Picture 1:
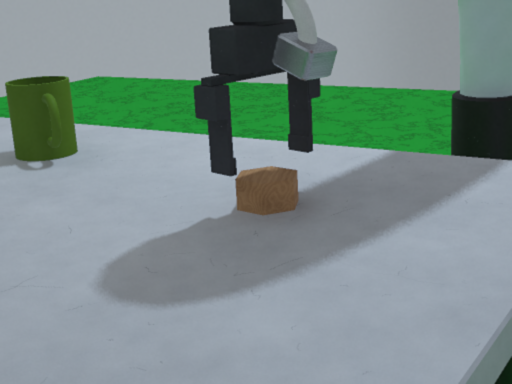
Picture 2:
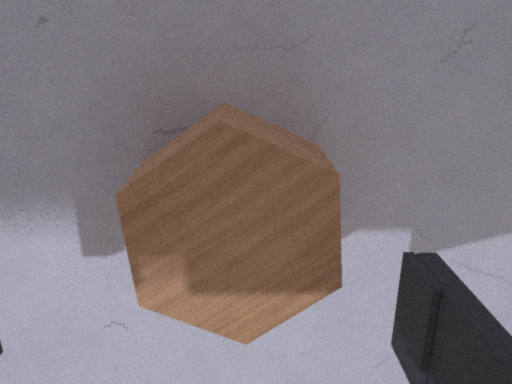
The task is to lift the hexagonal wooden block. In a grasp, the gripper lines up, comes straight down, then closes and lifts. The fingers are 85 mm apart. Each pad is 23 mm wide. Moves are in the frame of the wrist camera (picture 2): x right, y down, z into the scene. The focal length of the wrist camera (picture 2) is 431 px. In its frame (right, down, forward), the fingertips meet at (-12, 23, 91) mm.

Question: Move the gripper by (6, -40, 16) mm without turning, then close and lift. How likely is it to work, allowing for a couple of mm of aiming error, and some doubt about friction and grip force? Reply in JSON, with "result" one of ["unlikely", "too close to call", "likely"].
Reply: {"result": "too close to call"}
